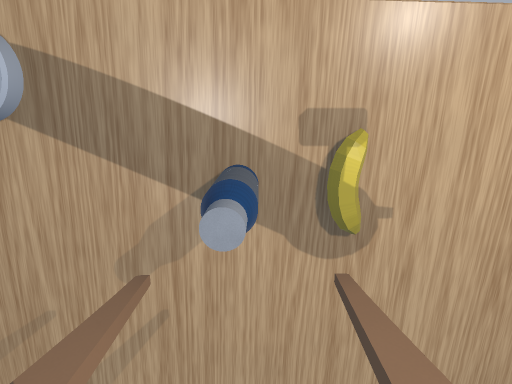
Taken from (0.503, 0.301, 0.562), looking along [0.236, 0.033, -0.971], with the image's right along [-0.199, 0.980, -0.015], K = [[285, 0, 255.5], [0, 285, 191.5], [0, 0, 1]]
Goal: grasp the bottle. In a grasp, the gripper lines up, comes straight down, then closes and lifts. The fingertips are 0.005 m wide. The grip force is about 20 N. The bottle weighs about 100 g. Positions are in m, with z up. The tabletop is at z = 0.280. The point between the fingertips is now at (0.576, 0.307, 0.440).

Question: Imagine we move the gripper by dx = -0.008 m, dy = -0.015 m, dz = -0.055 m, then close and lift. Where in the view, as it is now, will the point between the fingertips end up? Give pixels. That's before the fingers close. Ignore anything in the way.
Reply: (226, 219)

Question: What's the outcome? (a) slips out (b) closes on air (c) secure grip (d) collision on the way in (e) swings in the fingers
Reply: c

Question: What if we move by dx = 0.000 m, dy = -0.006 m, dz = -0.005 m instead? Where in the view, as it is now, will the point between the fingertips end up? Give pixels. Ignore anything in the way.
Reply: (230, 270)

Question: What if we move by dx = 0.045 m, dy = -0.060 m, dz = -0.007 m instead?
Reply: (115, 325)

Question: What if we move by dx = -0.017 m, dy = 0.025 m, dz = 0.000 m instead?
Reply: (300, 256)

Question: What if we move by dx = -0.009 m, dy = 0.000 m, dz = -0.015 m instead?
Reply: (246, 248)

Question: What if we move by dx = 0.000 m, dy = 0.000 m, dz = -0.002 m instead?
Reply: (242, 276)

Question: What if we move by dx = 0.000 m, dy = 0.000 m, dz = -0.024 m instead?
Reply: (244, 255)

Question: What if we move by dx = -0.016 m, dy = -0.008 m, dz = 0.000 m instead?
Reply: (230, 244)

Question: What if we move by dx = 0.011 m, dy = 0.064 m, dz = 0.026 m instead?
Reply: (385, 365)
